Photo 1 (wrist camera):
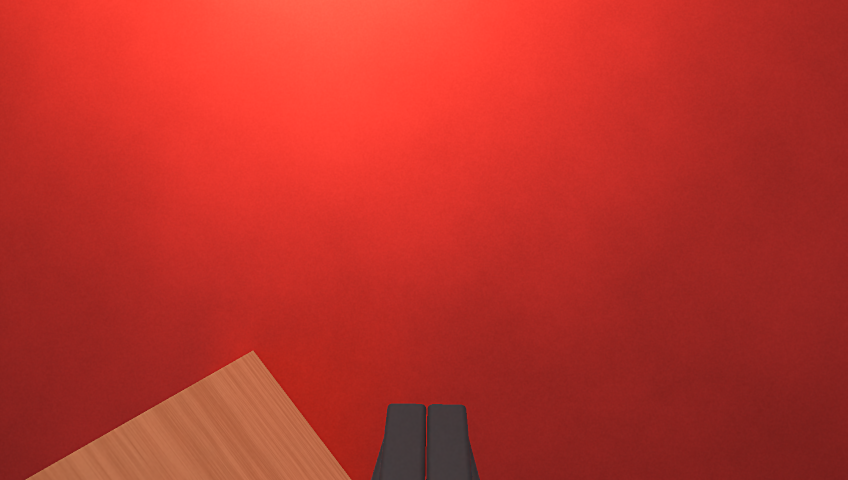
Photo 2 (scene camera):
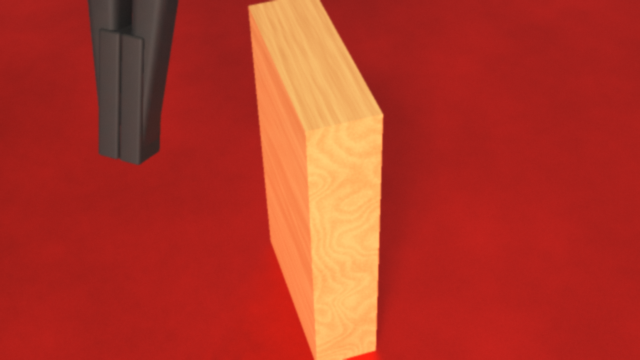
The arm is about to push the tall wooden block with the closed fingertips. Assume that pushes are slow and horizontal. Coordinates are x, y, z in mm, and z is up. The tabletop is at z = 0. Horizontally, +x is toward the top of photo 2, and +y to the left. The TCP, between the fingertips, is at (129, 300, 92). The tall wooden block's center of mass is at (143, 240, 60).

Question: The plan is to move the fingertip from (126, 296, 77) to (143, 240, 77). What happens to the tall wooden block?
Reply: It starts to tip over.
